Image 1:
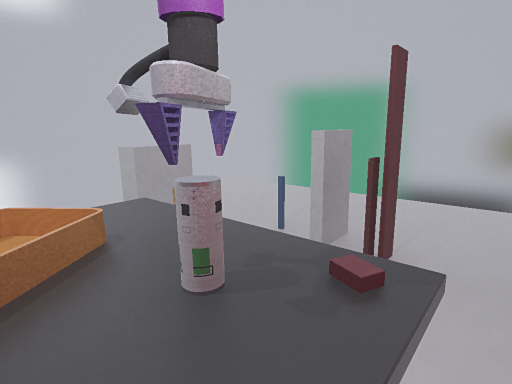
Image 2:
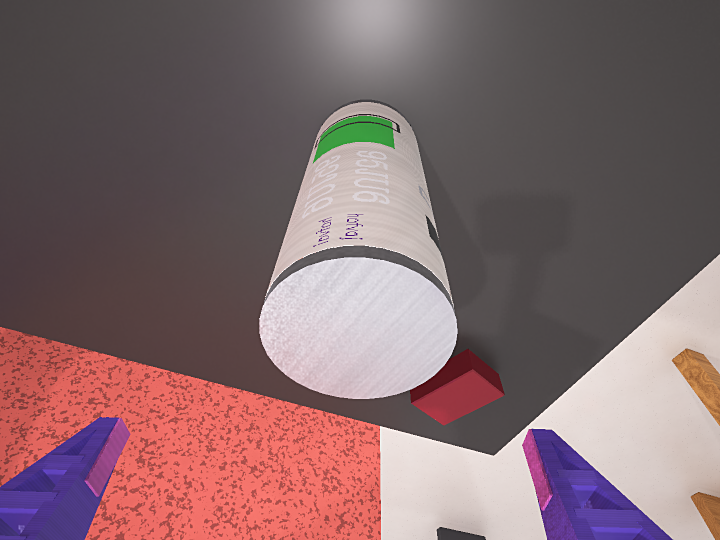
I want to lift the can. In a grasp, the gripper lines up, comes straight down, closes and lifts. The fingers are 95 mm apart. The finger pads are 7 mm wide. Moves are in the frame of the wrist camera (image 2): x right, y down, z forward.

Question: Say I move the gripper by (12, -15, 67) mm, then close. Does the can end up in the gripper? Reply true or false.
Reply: false
